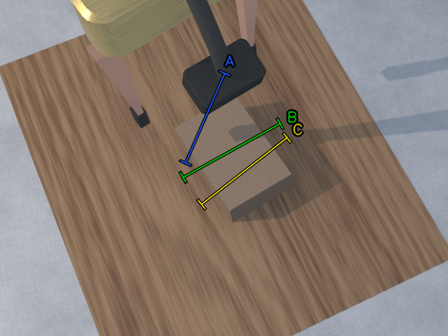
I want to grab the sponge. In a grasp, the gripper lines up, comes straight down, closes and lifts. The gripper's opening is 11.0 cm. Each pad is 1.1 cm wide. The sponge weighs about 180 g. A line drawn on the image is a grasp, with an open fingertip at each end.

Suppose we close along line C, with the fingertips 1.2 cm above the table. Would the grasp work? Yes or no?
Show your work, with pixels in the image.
Open fingertips: (201, 204) and (287, 137)
Way in: clear.
The fingers overlap it by 1.8 cm from their tips.
Width at the pads: 7.0 cm
Once gripped, the pads press on it about 5° from head-on.
Weight: about 180 g
Center of mass: (233, 157), 1.8 cm horizontally from the middle of where it's gripped
The pads can hold that.
Answer: Yes
